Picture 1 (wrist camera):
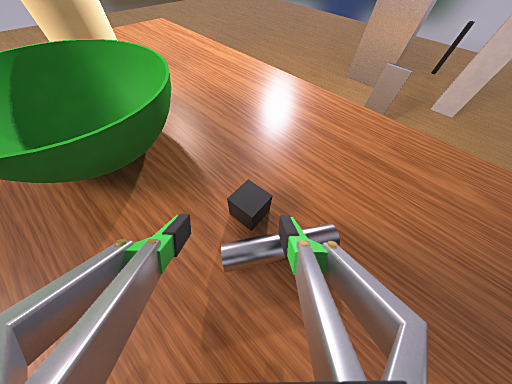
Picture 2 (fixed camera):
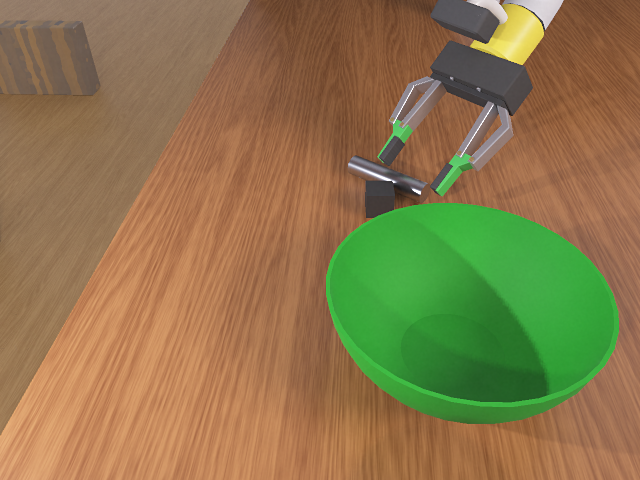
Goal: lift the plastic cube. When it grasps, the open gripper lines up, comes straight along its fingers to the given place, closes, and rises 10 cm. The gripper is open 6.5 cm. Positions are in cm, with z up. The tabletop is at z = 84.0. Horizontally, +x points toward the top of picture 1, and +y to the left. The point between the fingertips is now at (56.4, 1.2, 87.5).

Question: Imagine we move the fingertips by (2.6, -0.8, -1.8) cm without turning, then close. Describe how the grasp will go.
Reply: It's held firmly, and lifts cleanly.

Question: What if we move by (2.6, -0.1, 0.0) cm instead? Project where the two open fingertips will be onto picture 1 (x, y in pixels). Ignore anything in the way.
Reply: (198, 194) and (278, 196)

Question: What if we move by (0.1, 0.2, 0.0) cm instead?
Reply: (187, 222) and (275, 223)
